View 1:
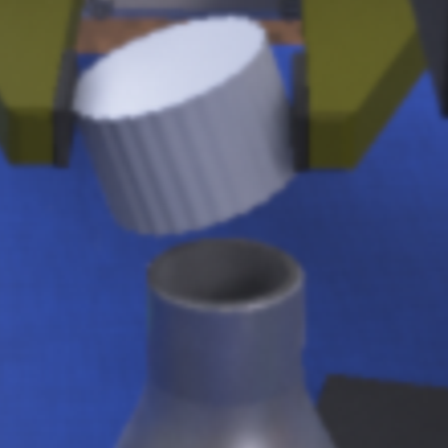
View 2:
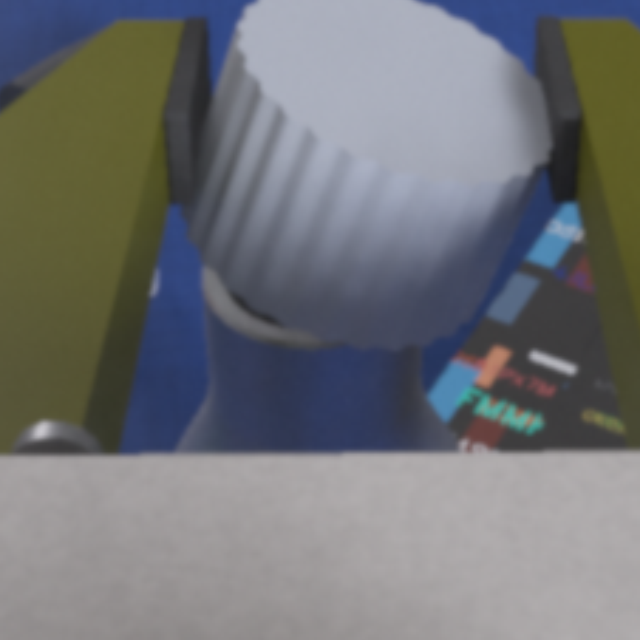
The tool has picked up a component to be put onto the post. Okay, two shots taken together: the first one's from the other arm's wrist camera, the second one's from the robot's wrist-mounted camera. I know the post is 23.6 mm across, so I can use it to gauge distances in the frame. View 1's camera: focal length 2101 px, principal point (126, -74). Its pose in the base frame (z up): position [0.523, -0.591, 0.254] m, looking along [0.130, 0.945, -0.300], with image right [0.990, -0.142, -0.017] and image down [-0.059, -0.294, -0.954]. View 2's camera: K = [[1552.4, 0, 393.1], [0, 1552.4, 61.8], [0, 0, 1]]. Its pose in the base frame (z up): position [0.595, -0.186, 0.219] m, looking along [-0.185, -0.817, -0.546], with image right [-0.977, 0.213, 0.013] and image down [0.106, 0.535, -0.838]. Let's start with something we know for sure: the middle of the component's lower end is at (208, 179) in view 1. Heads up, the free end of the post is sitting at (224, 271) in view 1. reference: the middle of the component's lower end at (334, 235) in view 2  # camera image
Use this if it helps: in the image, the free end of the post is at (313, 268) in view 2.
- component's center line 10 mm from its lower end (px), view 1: (186, 122)
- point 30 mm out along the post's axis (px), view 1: (223, 82)
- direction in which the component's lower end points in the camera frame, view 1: [0.33, 0.90, 0.29]
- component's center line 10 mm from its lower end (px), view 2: (367, 156)
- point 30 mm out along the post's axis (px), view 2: (308, 27)
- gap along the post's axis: 11.1 mm
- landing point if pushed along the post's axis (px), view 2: (335, 320)
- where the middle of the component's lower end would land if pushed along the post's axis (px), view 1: (208, 246)

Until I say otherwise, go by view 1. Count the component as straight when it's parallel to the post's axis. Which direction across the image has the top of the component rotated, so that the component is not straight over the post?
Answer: Left

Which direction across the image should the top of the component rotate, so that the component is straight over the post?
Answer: Right

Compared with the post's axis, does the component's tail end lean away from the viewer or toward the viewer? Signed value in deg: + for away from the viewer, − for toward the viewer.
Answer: -1

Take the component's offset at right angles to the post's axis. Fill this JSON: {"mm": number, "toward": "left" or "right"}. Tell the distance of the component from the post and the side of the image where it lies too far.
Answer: {"mm": 2.4, "toward": "left"}

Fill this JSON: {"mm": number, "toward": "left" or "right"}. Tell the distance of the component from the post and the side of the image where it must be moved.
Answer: {"mm": 2.4, "toward": "right"}

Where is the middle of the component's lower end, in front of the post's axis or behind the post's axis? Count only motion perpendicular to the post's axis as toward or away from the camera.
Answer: behind

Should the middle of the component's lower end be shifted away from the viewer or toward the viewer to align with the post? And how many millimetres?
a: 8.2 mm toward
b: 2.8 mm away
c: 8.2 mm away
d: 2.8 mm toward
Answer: a
